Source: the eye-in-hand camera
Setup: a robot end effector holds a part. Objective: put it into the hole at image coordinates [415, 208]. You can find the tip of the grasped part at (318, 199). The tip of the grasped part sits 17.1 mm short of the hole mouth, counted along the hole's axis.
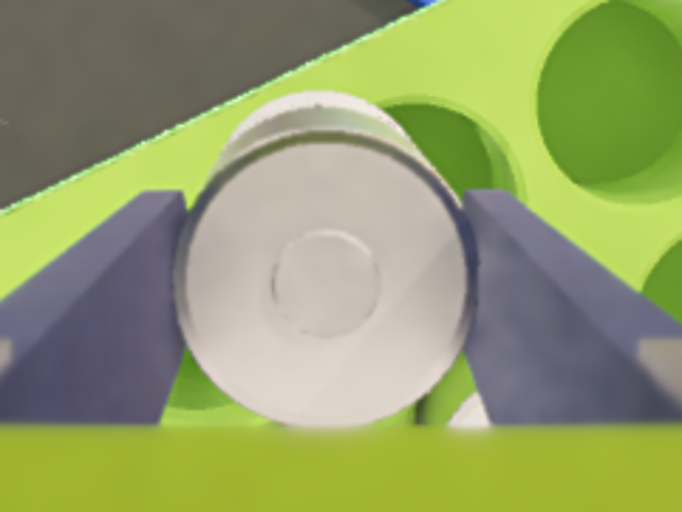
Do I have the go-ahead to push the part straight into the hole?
No. Move the part 15.9 mm right and 3.6 mm down in the image. Then push it straight in.
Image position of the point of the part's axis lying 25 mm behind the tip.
(321, 226)
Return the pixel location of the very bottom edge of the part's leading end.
(318, 305)
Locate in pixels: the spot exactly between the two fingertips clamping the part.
(324, 257)
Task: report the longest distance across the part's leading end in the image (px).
216
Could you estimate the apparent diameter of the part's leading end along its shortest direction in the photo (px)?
212
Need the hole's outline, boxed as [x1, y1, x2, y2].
[310, 103, 519, 310]
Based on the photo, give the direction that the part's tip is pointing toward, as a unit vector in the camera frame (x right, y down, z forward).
[-0.02, -0.19, 0.98]
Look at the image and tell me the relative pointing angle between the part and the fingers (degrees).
1
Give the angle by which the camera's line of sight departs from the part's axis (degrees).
8
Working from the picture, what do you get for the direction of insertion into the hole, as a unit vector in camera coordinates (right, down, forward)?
[0.00, -0.17, 0.99]
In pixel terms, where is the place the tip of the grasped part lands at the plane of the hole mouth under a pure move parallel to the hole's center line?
(319, 187)
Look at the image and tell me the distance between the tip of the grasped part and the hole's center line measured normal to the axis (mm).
16.3
